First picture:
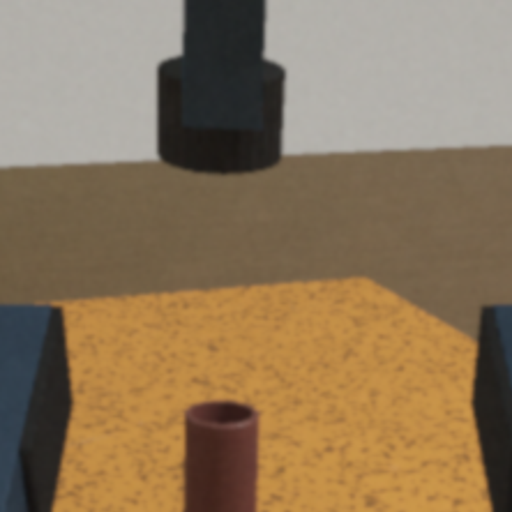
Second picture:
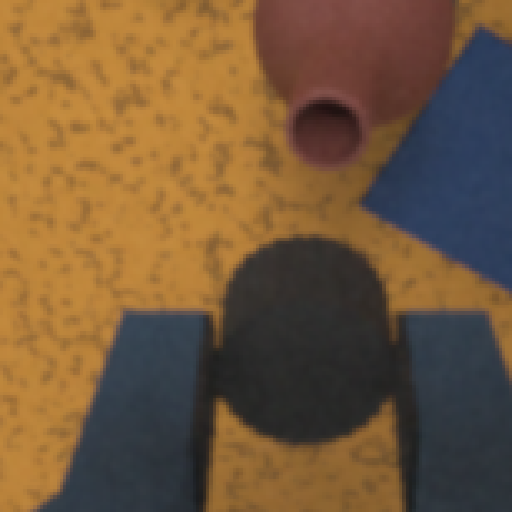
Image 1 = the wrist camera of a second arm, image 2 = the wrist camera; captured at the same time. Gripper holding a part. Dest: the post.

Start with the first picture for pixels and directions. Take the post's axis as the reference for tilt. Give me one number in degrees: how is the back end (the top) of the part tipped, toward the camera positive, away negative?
+7°

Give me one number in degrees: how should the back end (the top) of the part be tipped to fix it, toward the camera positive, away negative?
-7°

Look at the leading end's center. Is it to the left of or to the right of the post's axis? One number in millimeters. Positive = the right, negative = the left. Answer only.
-1

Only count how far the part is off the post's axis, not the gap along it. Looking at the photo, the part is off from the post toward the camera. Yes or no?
Yes

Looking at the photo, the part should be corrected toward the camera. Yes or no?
No

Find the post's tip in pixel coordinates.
(221, 412)

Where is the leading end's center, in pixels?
(219, 155)

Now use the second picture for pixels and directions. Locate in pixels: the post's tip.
(326, 132)

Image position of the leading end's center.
(305, 307)

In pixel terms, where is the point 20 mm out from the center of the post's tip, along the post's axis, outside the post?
(309, 197)

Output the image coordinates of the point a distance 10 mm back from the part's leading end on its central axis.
(305, 356)

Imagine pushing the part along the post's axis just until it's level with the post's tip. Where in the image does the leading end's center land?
(343, 140)

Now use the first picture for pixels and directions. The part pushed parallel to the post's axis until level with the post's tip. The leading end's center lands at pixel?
(215, 417)

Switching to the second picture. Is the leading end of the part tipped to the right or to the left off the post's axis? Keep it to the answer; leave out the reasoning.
Left
